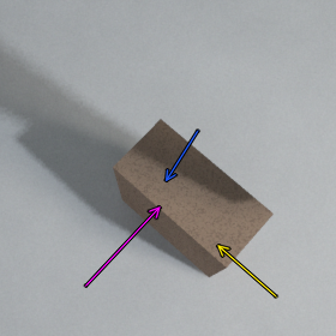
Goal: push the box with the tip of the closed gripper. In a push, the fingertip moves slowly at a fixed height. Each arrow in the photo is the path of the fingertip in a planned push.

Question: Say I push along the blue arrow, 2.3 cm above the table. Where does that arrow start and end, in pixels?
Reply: From (197, 130) to (166, 180)

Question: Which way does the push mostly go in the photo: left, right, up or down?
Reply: down

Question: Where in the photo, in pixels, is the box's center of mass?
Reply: (187, 205)

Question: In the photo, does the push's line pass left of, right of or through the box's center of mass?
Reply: Left of it

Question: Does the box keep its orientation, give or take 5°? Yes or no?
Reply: No
